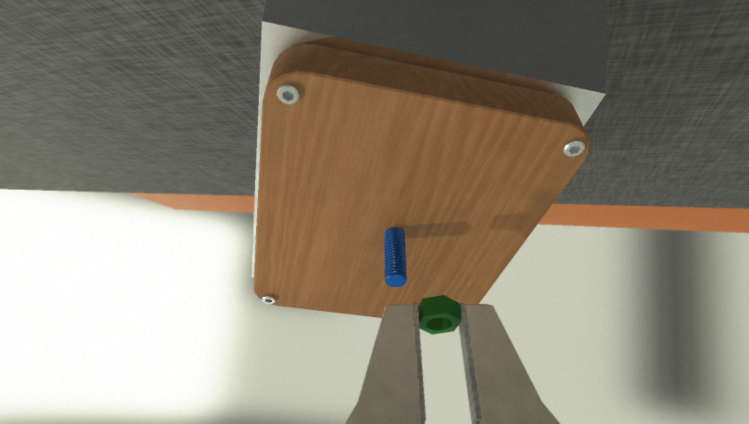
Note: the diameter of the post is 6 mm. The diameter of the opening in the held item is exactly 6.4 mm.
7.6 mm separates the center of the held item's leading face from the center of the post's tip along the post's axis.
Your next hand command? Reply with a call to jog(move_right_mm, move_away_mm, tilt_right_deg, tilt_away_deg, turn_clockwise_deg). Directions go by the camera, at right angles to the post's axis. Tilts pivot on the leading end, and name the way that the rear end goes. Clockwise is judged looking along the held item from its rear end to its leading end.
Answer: jog(-10.2, -0.3, 0, -1, 0)

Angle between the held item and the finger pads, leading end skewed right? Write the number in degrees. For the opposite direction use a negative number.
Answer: 0
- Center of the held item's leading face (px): (437, 305)
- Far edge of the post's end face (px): (396, 287)
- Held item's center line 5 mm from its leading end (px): (439, 323)
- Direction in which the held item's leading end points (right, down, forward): [0.00, -0.75, 0.66]
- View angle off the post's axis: 56 degrees
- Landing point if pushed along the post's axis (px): (434, 280)
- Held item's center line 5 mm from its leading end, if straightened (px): (439, 323)
